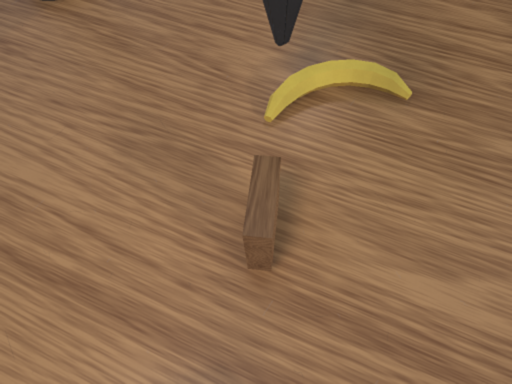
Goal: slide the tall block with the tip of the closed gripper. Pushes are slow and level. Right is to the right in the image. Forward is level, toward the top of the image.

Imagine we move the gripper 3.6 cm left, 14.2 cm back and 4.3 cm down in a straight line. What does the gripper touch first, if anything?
The tall block
